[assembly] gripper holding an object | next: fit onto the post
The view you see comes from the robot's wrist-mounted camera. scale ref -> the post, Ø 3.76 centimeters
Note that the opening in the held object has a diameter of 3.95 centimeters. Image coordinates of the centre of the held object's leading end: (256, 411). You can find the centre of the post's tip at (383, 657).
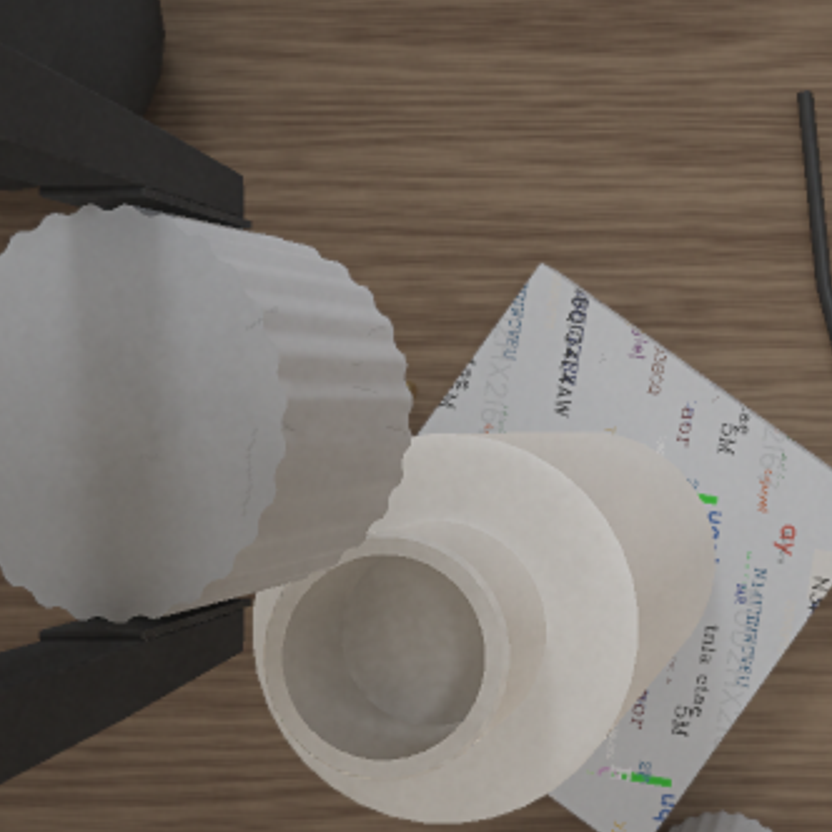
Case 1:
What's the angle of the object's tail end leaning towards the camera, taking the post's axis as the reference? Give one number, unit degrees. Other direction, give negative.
-9

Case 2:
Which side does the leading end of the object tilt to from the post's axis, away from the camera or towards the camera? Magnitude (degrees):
towards, 9°

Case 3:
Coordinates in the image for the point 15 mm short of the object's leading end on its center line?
(140, 414)

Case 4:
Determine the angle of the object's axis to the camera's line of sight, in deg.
44°

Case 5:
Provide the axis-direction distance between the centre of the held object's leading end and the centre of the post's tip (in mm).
22.1 mm

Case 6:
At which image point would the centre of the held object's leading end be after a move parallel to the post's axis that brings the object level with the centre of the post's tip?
(357, 414)

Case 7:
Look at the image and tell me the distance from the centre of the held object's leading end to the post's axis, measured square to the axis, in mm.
36.8 mm
